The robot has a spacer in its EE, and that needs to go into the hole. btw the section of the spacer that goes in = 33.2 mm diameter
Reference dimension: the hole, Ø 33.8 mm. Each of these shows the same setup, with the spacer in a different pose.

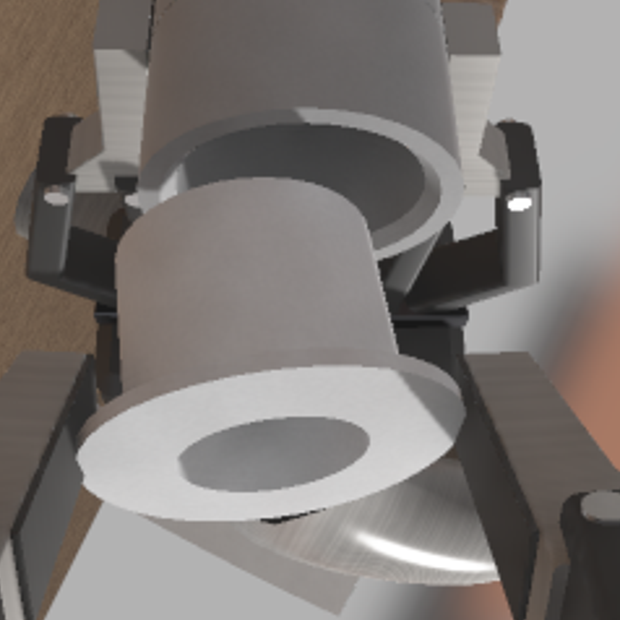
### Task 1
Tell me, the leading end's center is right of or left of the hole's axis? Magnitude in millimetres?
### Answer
left, 7.5 mm
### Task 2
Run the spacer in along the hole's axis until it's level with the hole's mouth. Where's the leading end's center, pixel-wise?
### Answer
(244, 201)
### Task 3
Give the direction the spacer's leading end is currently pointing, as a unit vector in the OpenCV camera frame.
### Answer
[-0.15, -0.72, 0.68]

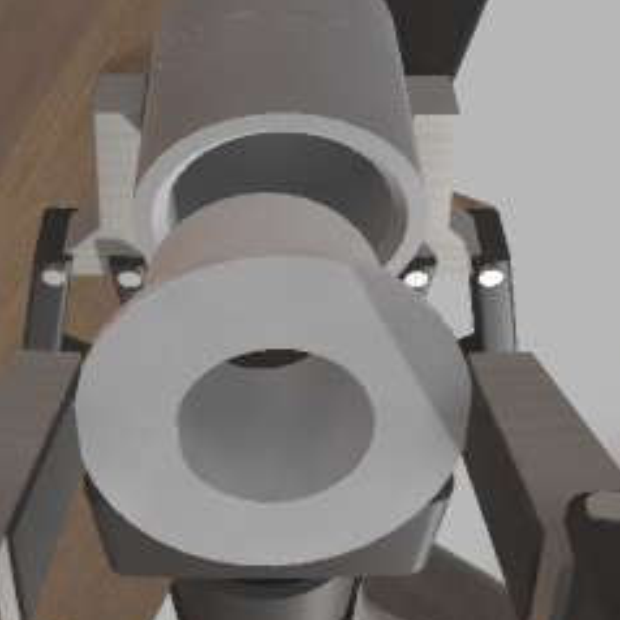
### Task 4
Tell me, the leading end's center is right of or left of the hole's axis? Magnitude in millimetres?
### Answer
left, 2.6 mm
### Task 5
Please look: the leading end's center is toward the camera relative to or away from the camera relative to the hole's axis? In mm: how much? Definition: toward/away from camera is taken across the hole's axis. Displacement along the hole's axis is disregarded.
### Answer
0.0 mm
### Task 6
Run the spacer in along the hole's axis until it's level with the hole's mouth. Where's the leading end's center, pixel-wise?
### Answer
(262, 226)
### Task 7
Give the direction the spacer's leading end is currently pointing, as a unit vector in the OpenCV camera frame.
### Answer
[-0.07, -0.33, 0.94]

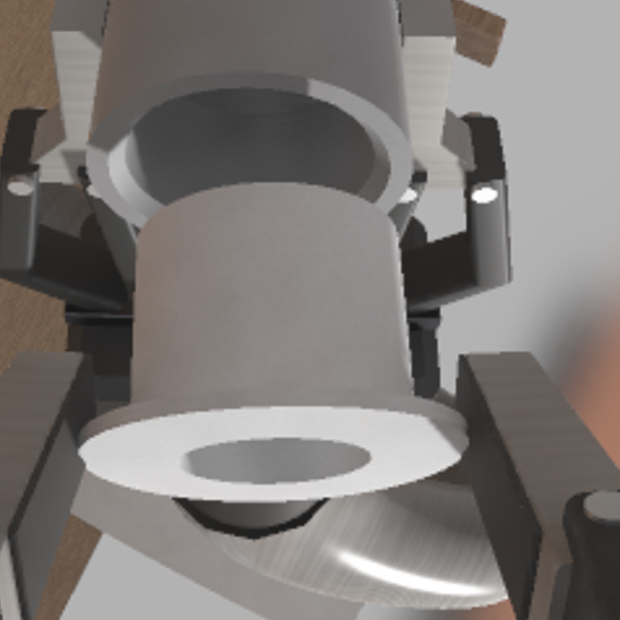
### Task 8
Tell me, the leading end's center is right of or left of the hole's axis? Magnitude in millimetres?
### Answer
right, 2.5 mm
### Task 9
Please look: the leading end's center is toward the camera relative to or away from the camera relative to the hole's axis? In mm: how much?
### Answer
0.0 mm
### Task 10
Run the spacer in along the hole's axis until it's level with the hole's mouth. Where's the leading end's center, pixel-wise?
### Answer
(268, 175)
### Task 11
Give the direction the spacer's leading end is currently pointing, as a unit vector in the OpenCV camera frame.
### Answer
[-0.04, -0.81, 0.58]
